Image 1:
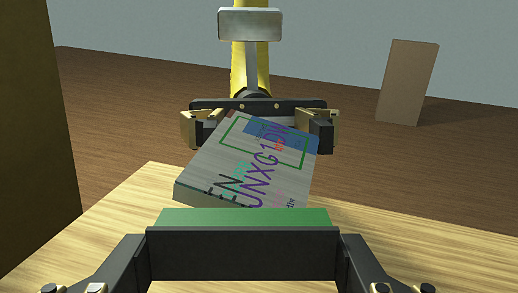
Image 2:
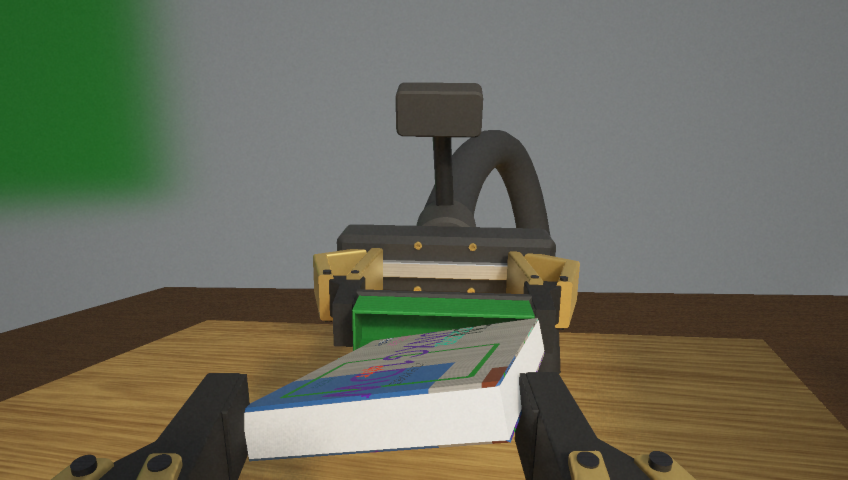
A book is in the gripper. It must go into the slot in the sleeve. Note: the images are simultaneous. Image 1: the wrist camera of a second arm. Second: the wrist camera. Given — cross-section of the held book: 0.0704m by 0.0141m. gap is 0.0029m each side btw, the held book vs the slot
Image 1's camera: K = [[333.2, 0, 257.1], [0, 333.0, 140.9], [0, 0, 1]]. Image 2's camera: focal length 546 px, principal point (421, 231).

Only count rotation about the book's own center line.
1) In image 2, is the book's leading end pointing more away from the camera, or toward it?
away

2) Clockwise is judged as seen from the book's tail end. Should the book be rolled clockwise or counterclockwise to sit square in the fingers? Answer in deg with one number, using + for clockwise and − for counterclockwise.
11

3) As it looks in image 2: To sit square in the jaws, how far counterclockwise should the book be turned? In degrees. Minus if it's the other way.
-11

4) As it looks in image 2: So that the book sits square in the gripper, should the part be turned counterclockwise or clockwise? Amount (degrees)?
11 deg clockwise
